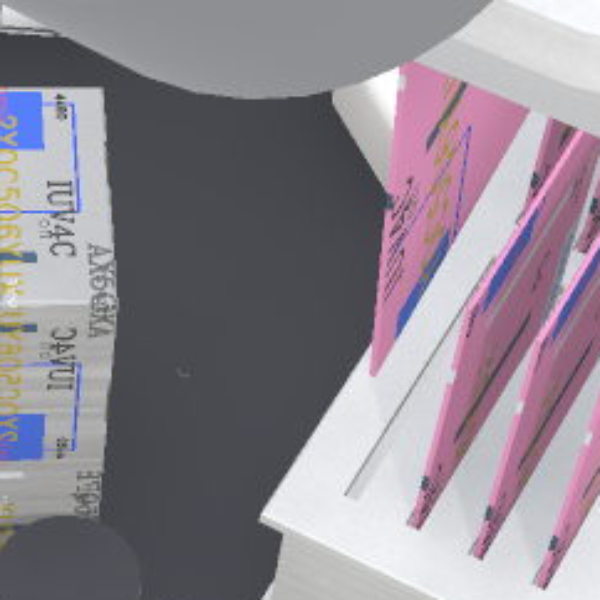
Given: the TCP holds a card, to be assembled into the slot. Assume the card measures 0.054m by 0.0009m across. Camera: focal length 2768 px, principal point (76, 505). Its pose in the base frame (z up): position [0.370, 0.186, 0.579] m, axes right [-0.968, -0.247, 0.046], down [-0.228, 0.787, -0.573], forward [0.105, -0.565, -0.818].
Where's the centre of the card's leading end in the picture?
(456, 232)
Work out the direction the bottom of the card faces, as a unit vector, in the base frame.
[-0.05, -0.16, -0.99]
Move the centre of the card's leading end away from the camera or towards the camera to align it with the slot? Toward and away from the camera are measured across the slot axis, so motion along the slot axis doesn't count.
away
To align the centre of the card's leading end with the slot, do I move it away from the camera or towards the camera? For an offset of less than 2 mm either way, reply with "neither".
away
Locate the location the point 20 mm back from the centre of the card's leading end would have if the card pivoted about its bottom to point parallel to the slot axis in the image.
(479, 137)
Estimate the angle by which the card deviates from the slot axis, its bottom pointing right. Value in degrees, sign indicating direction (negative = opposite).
3
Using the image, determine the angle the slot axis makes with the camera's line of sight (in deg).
39
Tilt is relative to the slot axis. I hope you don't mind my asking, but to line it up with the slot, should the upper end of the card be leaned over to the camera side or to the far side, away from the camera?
Far side
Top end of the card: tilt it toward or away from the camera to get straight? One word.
away
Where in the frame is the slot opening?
(427, 374)
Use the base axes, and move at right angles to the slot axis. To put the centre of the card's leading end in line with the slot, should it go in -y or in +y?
-y
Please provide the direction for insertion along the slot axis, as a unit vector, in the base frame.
[0.00, 0.00, -1.00]
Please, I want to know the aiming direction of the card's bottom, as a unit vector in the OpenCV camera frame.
[0.05, 0.45, 0.89]
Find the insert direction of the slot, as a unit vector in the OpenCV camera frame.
[-0.05, 0.57, 0.82]
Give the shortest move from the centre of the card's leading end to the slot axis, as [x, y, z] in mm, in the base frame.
[-0.9, -5.1, 0.0]
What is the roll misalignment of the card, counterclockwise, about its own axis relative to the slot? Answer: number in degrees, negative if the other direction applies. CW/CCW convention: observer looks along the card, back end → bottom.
0
